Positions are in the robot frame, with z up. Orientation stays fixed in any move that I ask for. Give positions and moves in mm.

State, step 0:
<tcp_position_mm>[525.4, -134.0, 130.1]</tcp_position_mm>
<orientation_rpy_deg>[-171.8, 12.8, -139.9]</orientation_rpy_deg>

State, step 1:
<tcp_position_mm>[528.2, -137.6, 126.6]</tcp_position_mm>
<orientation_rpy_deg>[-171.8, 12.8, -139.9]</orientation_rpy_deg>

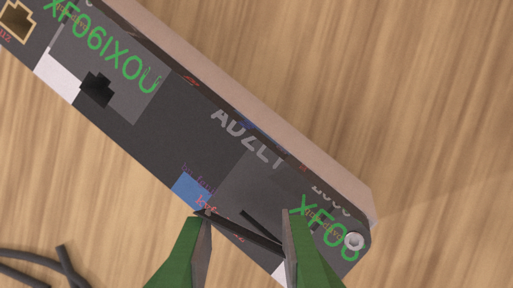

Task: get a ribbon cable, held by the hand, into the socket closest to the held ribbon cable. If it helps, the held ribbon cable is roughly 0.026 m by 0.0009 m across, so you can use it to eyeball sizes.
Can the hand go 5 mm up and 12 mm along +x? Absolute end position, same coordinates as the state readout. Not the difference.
[540.2, -137.6, 131.6]

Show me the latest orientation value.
[-171.8, 12.8, -139.9]
